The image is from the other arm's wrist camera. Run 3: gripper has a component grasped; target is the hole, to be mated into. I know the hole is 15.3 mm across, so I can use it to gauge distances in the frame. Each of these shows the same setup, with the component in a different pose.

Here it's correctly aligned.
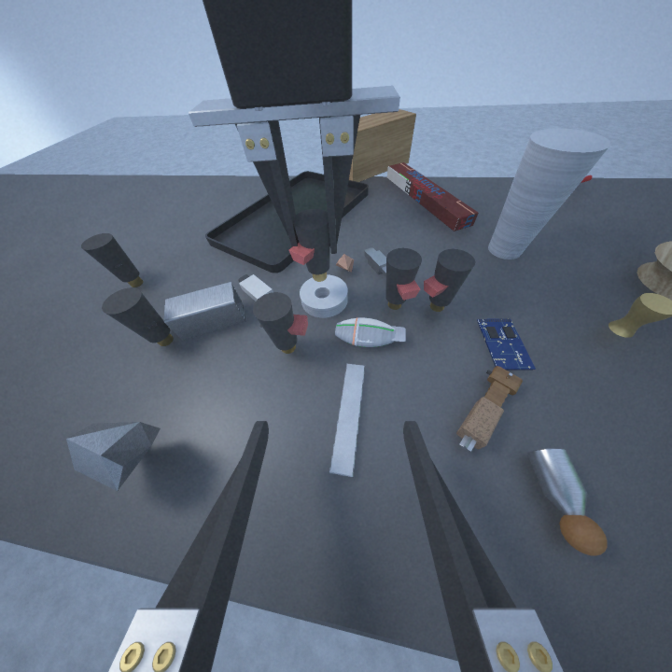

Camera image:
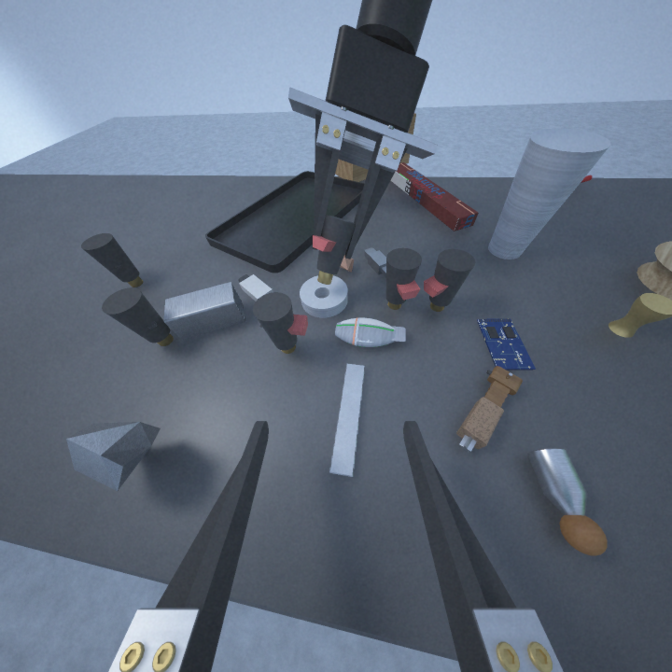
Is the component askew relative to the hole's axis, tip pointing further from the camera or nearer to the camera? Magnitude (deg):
nearer, 24°
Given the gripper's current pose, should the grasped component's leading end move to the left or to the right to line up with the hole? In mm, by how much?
left, 3.2 mm
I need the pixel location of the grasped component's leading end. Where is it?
[324, 282]
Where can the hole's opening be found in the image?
[322, 292]

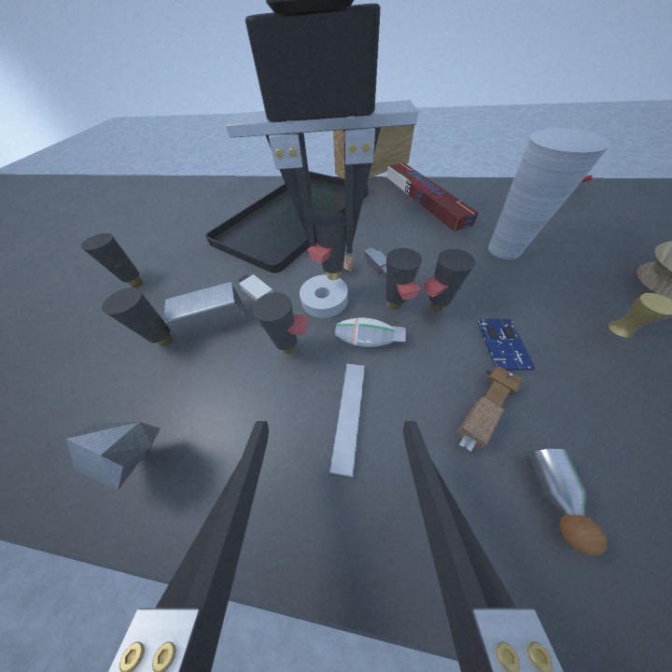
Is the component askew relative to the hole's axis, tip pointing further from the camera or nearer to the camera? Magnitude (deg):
nearer, 1°
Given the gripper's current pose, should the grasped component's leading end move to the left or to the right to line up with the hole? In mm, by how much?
left, 13.1 mm
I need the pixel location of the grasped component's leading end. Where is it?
[333, 276]
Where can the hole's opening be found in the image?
[322, 292]
